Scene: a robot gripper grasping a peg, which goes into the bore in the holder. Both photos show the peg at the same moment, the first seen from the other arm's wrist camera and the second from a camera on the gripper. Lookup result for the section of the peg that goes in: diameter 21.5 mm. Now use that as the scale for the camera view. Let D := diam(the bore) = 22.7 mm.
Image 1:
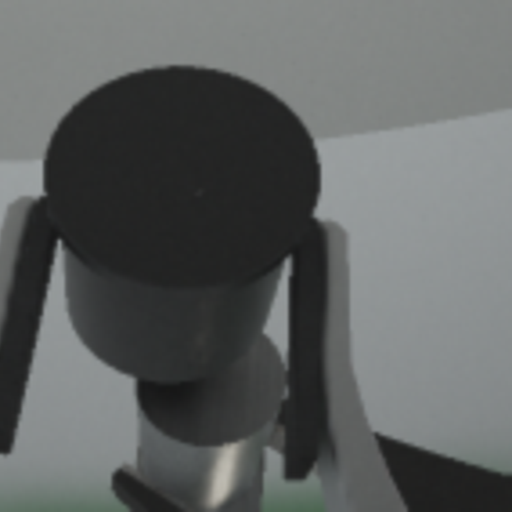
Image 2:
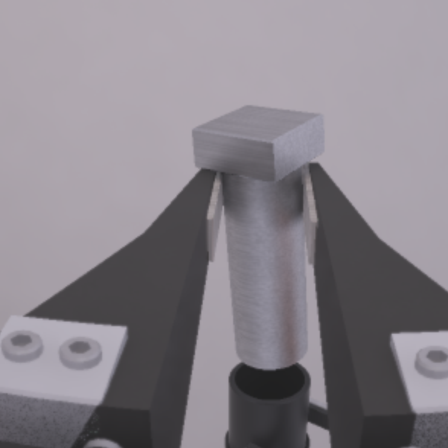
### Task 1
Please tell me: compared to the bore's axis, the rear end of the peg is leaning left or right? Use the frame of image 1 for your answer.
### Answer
right

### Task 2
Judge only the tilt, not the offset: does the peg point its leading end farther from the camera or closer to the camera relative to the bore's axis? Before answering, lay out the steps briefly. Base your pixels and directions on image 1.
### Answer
Leading end at (210, 379)
50 mm back along its center line: (201, 454)
If it were straight, that would be at (187, 467)
The difference has a component of 15.0 px farther from the camera
At about 4.75 px/mm, that's 15.0 / 4.75 = 3.2 mm
Its rear end leans asin(3.2 / 50) = 4° that way, so its leading end points closer to the camera
Final answer: closer

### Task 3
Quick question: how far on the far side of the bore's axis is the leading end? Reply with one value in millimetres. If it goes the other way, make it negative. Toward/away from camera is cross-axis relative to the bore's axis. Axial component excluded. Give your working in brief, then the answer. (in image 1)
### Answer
Image 1: leading end at (210, 379), bore at (169, 294)
Image 2: leading end at (271, 347), bore at (269, 378)
Let g be the gap along the axis, d the offset away from image 1's camera, and s the offset to the right in image 1
s ≈ 7.6 mm
In image 1 it looks 12.6 mm out along the axis: 0.44 g - 0.9 d + 0.06 s = 12.6
In image 2 it looks 9.4 mm out along the axis: 0.78 g + 0.29 d - 0.55 s = 9.4
Solving: g = 19.0 mm, d = -4.2 mm
Final answer: -4.2
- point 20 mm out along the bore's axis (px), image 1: (162, 349)
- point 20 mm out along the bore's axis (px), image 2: (271, 329)
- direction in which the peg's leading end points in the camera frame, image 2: [0.06, 0.98, 0.20]
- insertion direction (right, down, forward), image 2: [-0.02, 0.98, 0.19]
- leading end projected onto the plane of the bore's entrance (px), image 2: (269, 395)
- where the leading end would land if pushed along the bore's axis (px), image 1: (222, 329)

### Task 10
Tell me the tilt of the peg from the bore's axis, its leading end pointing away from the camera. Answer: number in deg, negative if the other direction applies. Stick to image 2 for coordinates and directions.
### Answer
0
